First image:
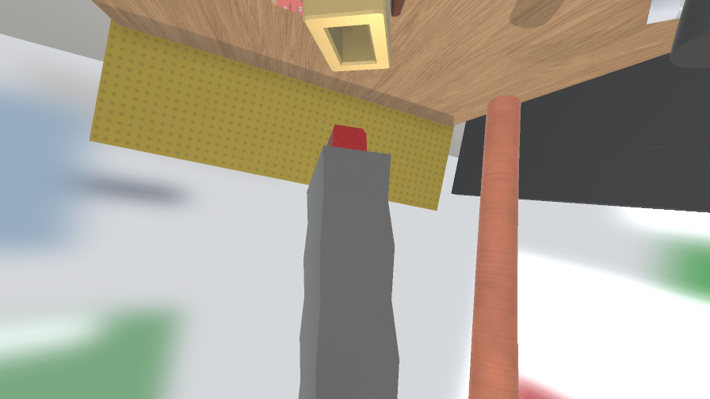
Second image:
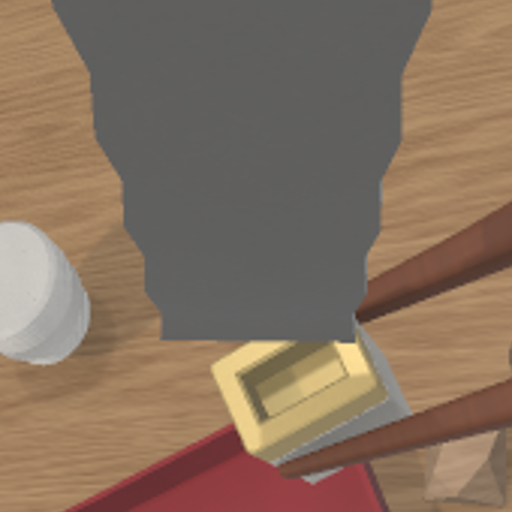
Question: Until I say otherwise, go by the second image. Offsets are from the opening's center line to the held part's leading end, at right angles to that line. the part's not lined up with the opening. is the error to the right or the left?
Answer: to the right

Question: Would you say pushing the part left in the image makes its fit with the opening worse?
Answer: No

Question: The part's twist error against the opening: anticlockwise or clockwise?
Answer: The twist error is clockwise.

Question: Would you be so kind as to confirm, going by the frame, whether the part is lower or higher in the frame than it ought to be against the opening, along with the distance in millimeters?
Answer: Higher, 3 mm

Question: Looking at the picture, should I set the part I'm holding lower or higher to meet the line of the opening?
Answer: lower

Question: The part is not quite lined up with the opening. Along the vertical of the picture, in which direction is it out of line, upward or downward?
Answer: Upward

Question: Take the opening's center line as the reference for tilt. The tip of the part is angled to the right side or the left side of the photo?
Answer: It is angled to the left side.

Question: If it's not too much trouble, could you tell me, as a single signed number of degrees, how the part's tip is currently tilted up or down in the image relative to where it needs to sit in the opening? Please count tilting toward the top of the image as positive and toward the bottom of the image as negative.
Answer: -4°

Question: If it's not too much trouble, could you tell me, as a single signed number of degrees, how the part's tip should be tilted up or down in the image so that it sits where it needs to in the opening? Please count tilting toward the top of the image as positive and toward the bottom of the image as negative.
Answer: +4°
